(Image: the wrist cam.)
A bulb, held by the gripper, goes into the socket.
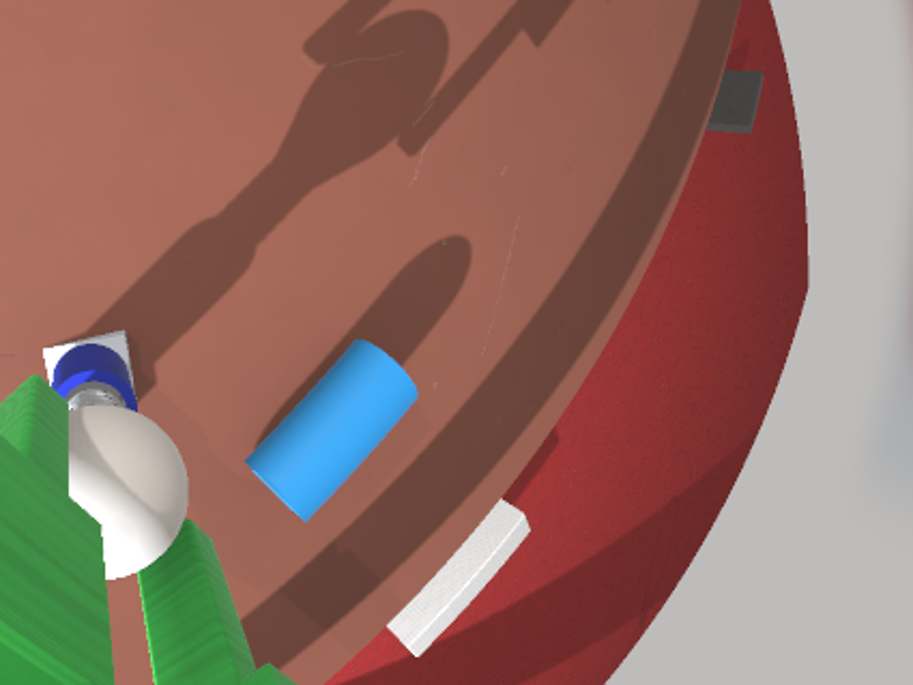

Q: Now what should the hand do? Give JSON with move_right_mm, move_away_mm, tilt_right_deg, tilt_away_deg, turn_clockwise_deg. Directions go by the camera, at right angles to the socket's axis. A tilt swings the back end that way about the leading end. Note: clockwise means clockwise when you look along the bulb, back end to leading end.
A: {"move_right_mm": 0.1, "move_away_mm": 0.0, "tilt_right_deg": 0, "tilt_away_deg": 0, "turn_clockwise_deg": 0}
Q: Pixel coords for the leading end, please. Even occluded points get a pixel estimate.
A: (93,417)
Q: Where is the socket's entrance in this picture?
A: (93,411)
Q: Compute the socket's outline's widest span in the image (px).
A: 65
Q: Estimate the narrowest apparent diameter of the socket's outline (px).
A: 59
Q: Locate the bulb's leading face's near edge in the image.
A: (91,390)
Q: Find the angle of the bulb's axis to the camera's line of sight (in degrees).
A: 24
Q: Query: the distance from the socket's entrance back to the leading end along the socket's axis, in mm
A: 3.4
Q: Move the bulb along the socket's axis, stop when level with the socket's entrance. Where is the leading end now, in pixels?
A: (93,411)
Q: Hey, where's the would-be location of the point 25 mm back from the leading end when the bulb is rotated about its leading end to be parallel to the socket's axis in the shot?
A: (98,462)
